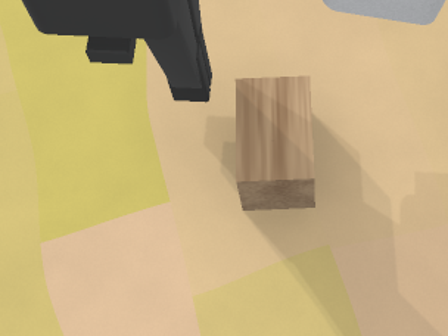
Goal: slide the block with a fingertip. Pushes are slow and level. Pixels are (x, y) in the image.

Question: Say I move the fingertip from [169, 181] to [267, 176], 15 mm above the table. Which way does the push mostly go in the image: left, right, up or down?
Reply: right

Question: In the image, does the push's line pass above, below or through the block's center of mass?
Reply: Below it

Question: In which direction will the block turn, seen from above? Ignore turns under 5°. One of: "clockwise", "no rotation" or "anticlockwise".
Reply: anticlockwise
